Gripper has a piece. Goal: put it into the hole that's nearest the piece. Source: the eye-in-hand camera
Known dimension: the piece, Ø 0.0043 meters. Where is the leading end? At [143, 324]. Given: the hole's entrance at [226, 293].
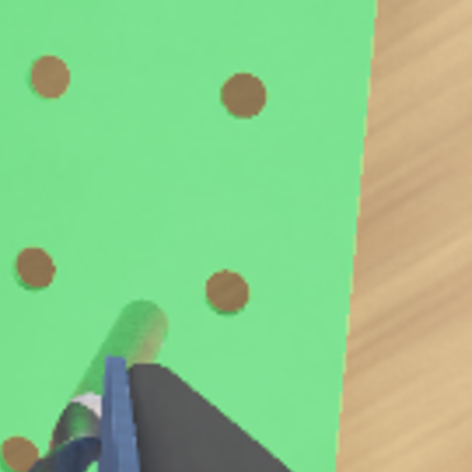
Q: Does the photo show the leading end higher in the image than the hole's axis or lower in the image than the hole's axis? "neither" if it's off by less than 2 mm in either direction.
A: Higher
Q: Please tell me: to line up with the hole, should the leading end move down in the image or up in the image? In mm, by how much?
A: Down, 6.5 mm
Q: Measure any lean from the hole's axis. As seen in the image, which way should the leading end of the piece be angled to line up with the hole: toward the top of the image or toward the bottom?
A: bottom
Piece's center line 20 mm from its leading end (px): [101, 407]
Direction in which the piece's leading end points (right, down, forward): [0.23, -0.08, 0.97]
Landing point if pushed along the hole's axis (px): [197, 234]
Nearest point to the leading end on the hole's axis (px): [184, 405]
